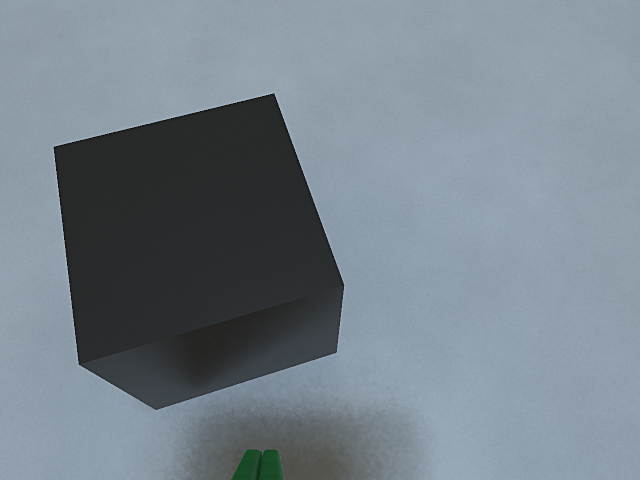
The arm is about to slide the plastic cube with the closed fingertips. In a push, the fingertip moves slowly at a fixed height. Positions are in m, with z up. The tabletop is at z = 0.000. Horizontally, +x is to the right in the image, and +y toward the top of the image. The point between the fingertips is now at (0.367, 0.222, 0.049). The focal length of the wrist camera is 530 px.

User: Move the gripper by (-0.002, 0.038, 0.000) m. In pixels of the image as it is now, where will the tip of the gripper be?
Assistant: (262, 272)

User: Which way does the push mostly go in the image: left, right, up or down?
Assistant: up

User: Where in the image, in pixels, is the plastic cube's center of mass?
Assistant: (211, 261)

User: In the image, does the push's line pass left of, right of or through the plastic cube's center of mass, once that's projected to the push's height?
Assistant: Right of it

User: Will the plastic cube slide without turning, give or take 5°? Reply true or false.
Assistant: false
